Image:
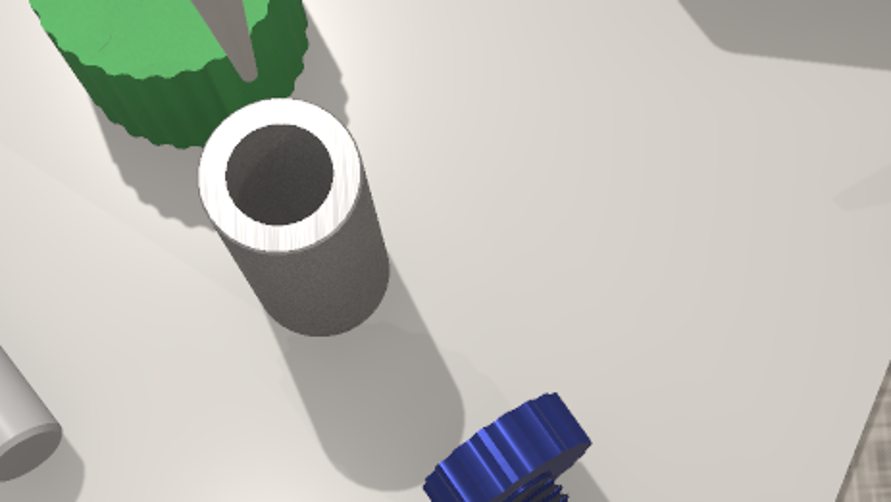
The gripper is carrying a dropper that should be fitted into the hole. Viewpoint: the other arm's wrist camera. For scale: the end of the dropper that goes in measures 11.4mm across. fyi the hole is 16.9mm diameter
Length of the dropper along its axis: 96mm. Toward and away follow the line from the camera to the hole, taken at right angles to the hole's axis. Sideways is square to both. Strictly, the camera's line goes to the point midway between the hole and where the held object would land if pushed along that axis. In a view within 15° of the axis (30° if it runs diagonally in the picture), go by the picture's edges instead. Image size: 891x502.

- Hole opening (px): (279, 174)
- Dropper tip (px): (249, 74)
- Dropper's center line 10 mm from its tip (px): (230, 28)
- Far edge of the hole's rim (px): (259, 127)
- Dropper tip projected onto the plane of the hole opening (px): (286, 163)
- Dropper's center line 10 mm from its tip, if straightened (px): (232, 34)
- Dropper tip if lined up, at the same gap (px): (241, 86)
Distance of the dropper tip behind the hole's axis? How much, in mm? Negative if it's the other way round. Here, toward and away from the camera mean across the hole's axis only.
1.2
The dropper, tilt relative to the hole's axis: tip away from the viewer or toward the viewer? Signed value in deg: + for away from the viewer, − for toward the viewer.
-5
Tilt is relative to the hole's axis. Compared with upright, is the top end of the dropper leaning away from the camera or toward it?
away
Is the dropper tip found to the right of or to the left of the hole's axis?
Right
